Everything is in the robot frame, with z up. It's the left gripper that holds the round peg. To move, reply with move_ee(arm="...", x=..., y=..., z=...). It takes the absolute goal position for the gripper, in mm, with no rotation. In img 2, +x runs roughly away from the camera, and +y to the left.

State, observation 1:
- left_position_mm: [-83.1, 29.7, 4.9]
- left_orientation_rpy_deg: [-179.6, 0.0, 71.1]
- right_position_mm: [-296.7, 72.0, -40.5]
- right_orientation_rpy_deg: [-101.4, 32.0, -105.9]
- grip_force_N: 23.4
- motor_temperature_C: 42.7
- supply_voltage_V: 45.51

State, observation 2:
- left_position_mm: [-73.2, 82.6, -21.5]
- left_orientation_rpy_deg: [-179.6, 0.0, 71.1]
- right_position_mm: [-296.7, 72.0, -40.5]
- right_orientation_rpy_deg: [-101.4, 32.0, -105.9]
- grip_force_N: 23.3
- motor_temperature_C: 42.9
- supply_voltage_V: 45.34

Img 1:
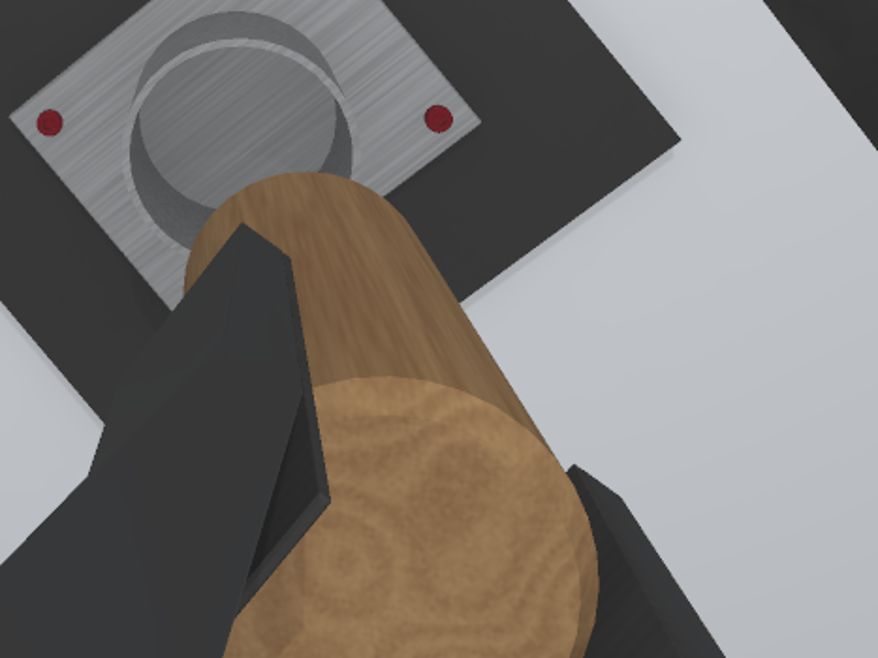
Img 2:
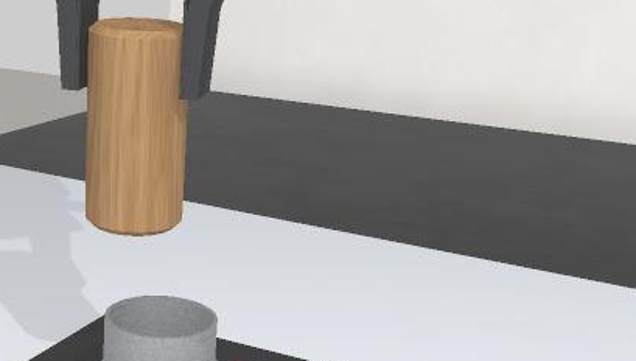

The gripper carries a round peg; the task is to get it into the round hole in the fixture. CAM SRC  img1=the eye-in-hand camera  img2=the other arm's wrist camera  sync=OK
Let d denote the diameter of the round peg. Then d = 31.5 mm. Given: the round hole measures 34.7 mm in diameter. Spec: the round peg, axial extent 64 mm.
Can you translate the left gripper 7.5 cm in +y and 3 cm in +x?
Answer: move_ee(arm="left", x=-43.2, y=157.6, z=-21.5)

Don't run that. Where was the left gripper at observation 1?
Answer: [-83.1, 29.7, 4.9]
